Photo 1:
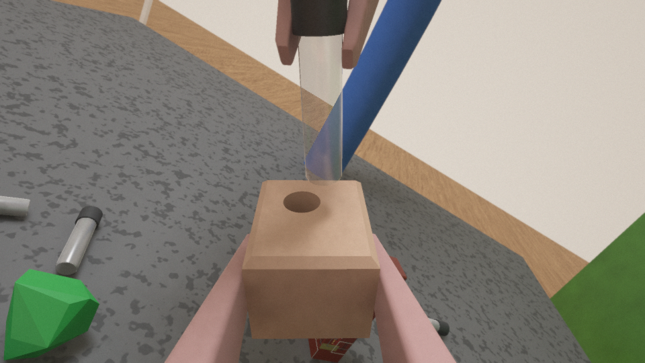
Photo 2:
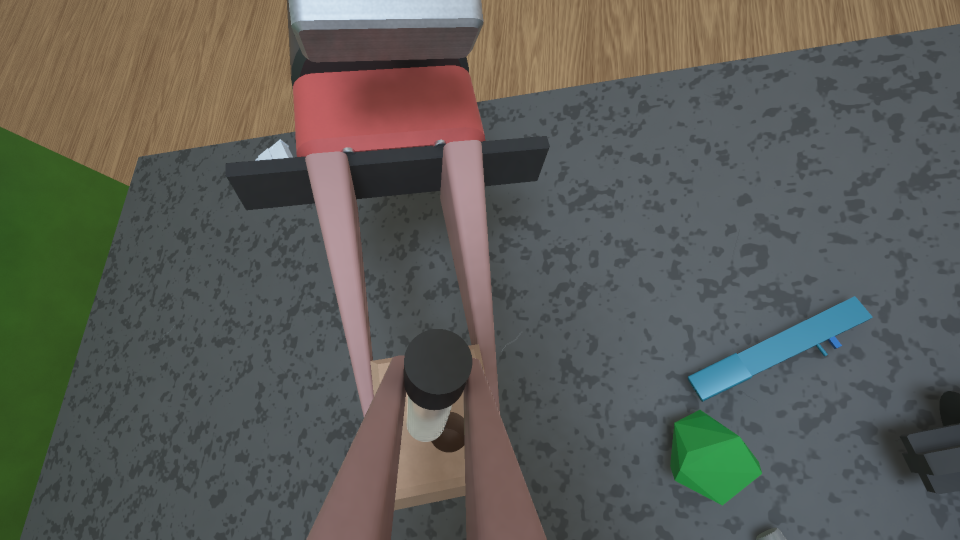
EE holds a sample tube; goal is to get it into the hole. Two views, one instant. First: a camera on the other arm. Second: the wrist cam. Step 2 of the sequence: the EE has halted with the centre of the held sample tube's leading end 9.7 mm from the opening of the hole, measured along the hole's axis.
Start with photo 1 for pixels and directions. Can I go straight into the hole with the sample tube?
No. Tilt the sample tube's tail end 3 degrees to the right, pivoting on its tip. Move the sample tube 6.5 mm to the left and 1.5 mm away from the viewer. Then slide it straight in.
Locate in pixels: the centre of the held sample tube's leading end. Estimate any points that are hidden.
(323, 177)
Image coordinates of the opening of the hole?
(301, 201)
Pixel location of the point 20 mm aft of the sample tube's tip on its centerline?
(322, 110)
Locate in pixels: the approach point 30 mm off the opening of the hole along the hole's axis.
(300, 107)
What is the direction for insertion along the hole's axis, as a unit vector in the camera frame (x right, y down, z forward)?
[-0.02, 0.85, 0.53]
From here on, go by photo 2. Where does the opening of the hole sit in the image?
(449, 431)
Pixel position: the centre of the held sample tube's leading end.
(425, 422)
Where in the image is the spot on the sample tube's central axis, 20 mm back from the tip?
(429, 403)
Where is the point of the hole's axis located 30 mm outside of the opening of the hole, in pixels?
(454, 403)
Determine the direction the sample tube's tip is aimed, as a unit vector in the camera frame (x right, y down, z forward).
[-0.13, 0.49, 0.86]
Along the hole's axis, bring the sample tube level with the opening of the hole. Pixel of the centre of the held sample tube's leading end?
(425, 430)
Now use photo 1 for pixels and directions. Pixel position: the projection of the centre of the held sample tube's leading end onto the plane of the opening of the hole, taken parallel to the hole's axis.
(323, 204)
